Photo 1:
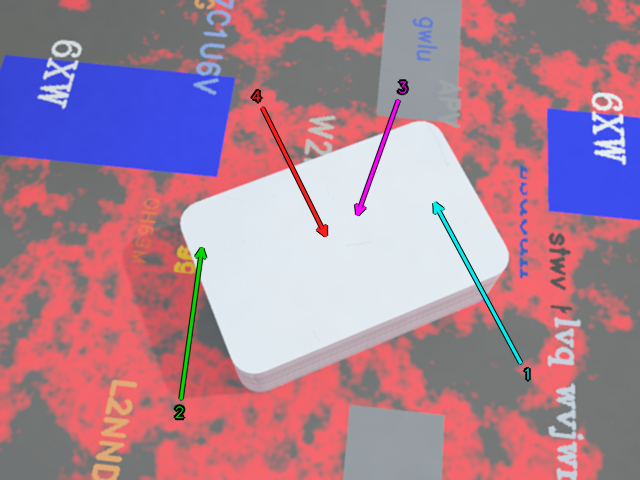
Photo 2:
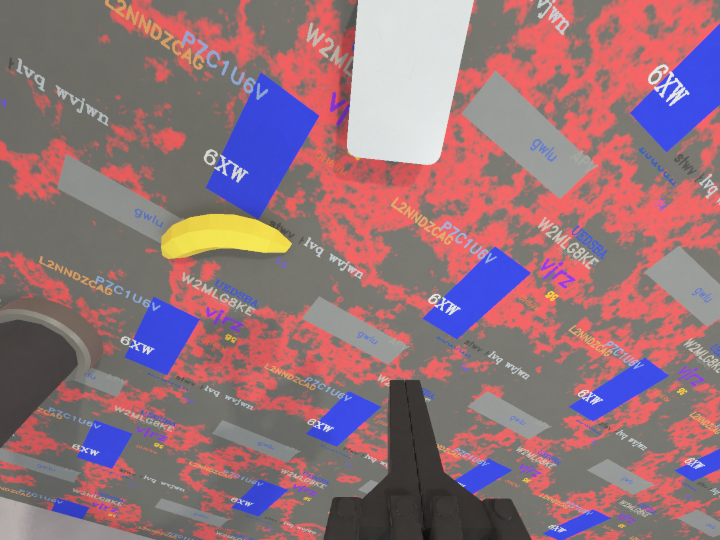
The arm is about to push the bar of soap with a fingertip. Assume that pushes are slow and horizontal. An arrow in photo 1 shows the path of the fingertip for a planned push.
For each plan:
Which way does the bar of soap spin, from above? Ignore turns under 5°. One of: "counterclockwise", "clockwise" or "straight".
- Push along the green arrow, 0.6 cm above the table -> clockwise
